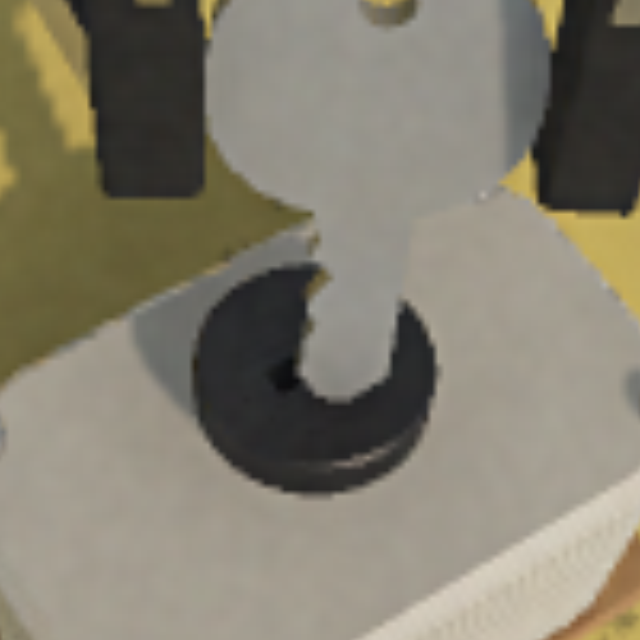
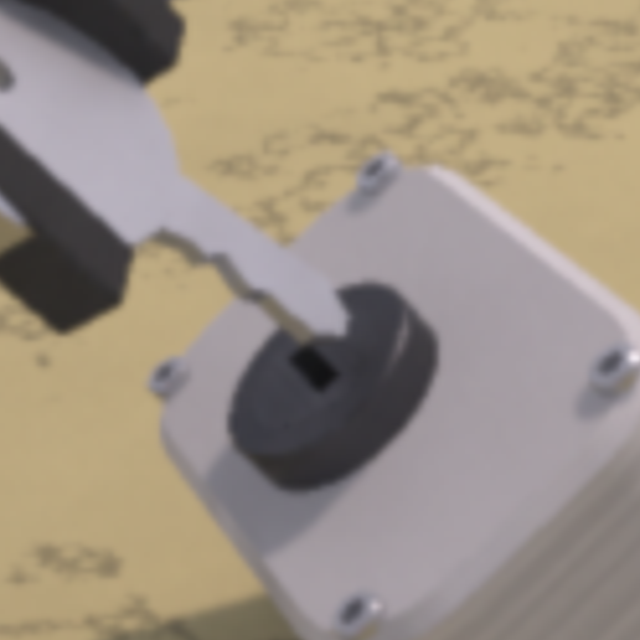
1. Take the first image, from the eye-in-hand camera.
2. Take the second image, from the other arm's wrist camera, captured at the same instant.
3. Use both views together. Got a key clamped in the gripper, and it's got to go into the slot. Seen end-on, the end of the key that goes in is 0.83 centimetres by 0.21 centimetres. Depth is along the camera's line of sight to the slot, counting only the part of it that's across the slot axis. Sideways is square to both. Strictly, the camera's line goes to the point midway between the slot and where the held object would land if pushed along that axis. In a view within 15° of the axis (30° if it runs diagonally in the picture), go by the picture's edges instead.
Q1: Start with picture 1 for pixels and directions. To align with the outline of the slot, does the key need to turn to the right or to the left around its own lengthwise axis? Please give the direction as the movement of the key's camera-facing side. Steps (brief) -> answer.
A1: Across its tip, its midline runs from (319, 389) to (348, 390)
Matched to the slot, that would run from (322, 395) to (345, 384)
So it's rolled about 34° to the left
Answer: right
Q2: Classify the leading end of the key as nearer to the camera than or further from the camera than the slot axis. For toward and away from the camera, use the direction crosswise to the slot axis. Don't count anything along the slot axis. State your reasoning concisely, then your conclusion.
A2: Picture 1: tip at (333, 390), slot at (315, 360)
Picture 2: tip at (339, 331), slot at (313, 367)
Let g be the gap along the axis, d the offset away from picture 1's camera, and s the offset to the right in picture 1
s ≈ 1.9 mm
In picture 1 it looks -2.4 mm out along the axis: 0.53 g + 0.85 d - 0.01 s = -2.4
In picture 2 it looks 0.7 mm out along the axis: 0.86 g + 0.33 d + 0.38 s = 0.7
Solving: g = 1.4 mm, d = -3.7 mm
Answer: nearer
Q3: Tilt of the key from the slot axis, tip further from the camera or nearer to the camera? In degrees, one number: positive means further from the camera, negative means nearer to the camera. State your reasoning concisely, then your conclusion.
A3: If it were straight, the key would be seen about 31° from end-on
It's seen about 45° from end-on
Its tail end leans 45 - 31 = 14° further from the camera, so its tip points nearer to the camera
Answer: -14
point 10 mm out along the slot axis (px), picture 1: (323, 296)
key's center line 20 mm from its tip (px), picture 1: (358, 211)
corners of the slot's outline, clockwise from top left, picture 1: (263, 371), (349, 326), (367, 348), (281, 395)
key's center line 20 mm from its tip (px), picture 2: (168, 211)
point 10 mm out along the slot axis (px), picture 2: (247, 299)
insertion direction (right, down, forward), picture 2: [0.58, 0.58, 0.57]
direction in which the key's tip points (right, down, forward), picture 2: [0.75, 0.50, 0.42]
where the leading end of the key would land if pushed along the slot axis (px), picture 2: (348, 341)
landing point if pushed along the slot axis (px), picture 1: (332, 398)
